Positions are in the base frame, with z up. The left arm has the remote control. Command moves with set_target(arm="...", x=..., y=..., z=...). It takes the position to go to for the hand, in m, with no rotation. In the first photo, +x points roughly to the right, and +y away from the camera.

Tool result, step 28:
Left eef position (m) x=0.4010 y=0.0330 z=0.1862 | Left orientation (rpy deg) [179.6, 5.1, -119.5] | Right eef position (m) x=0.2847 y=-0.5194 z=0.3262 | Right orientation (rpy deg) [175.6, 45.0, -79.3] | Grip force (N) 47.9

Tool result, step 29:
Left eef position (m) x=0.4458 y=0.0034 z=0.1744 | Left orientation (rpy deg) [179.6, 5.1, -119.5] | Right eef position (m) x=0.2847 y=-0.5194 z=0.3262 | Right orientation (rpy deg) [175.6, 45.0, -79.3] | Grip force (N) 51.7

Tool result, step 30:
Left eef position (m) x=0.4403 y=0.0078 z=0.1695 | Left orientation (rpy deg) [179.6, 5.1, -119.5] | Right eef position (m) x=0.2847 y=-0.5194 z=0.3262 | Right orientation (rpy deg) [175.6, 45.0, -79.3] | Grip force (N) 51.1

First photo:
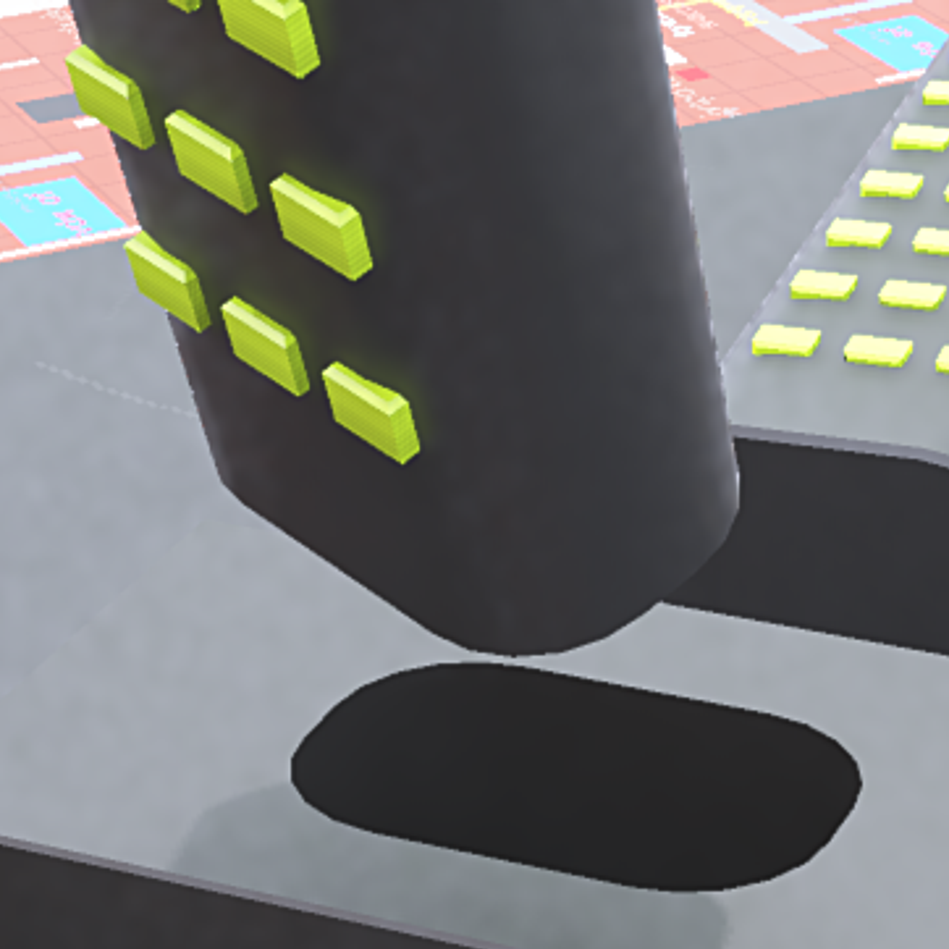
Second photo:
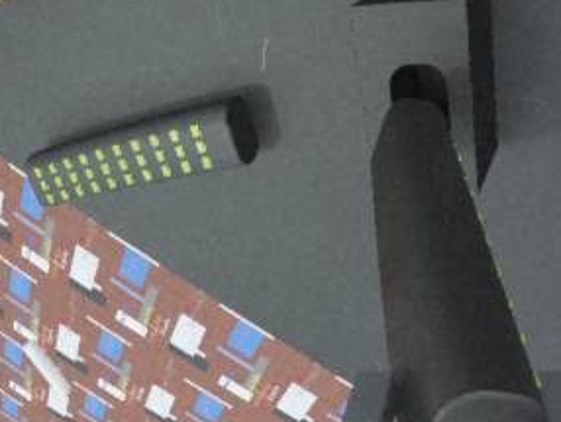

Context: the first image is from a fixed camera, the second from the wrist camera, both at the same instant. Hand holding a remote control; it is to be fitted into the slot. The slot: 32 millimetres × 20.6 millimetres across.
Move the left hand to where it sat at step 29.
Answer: set_target(arm="left", x=0.4458, y=0.0034, z=0.1744)
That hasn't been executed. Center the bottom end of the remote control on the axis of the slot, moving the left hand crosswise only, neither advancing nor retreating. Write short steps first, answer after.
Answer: Now at x=0.4403 y=0.0078 z=0.1695
Move by x=0.0049 y=-0.0031 z=0.0000
x: 0.4403 + 0.0049 = 0.4452
y: 0.0078 - 0.0031 = 0.0047
z: 0.1695 + 0.0000 = 0.1695
=> set_target(arm="left", x=0.4452, y=0.0047, z=0.1695)
